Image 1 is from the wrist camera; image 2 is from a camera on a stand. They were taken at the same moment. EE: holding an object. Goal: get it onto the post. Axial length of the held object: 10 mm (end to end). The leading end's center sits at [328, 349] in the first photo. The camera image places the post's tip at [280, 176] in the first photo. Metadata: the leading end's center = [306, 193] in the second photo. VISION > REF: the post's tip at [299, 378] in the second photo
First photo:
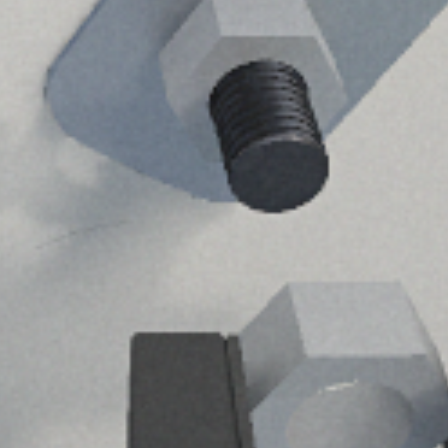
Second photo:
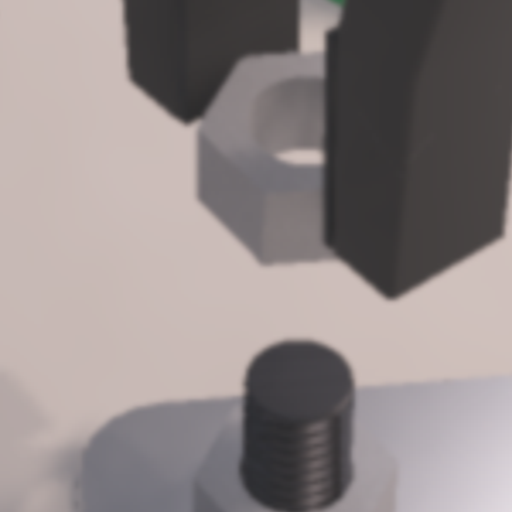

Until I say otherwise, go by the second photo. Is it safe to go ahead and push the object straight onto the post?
Yes. It's lined up and straight, so push it straight on.
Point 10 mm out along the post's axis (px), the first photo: [296, 235]
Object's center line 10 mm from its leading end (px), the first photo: [349, 424]
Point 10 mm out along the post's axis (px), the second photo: [302, 312]
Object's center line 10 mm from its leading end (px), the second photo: [309, 121]
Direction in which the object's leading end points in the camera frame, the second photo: [-0.02, 0.81, 0.58]
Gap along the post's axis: 27 mm
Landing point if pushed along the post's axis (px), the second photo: [299, 378]
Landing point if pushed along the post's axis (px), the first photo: [280, 176]
